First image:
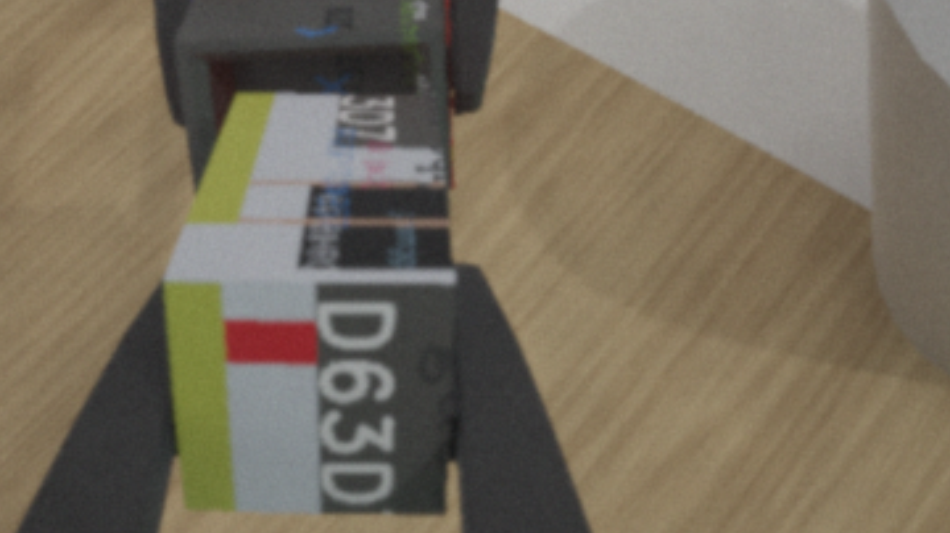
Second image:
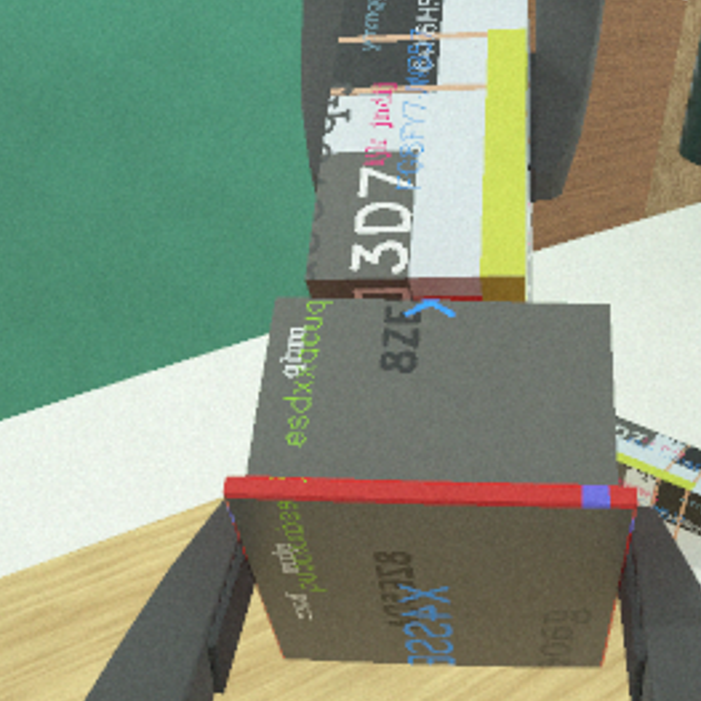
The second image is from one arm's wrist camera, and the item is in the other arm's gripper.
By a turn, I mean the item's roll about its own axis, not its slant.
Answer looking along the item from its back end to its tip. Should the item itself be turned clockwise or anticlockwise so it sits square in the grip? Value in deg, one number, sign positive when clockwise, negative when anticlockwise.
0

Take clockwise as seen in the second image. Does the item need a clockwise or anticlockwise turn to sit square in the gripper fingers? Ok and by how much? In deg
0°
